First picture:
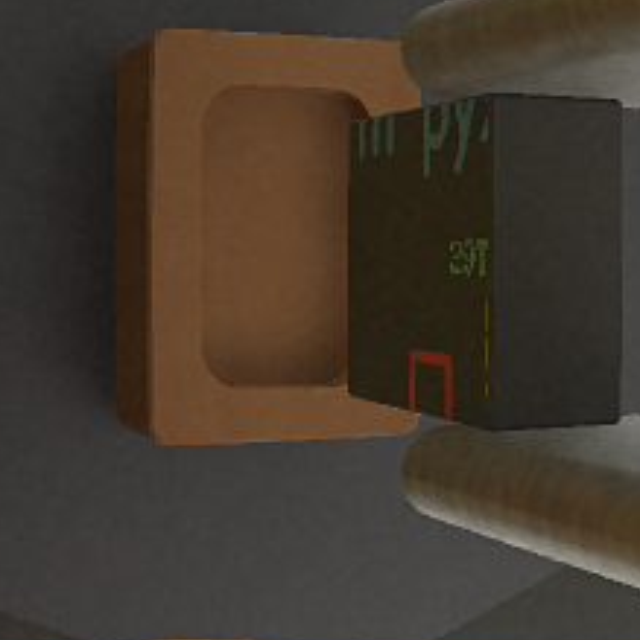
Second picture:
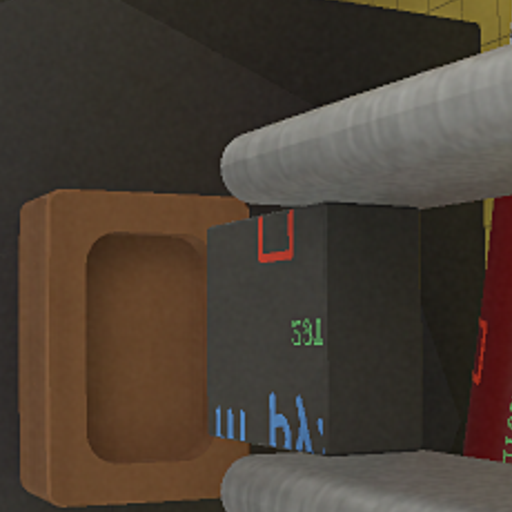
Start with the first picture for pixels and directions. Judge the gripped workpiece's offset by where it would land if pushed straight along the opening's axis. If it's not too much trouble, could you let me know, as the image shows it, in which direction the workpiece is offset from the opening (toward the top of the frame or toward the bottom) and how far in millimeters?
Toward the bottom of the frame, 2.0 mm
